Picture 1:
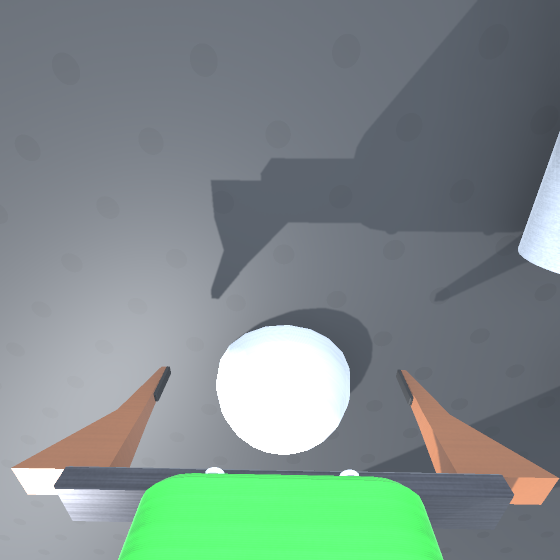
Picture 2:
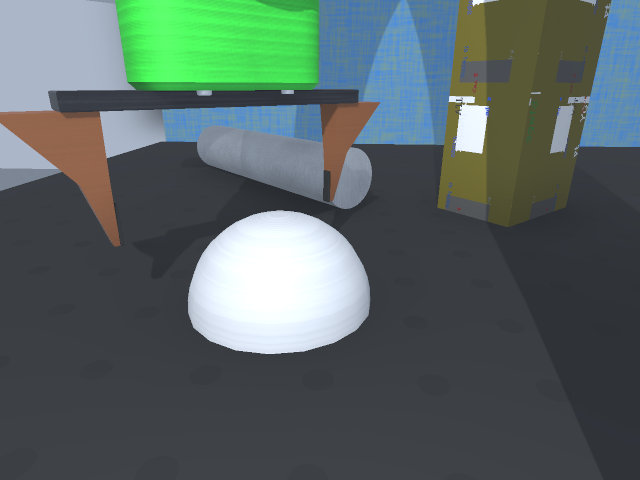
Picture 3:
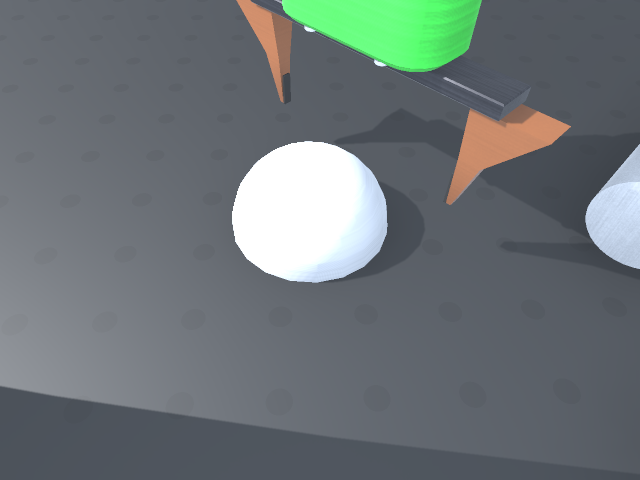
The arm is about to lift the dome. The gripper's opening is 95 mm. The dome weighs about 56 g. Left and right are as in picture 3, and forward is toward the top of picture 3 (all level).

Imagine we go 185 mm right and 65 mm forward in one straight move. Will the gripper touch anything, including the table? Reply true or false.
true
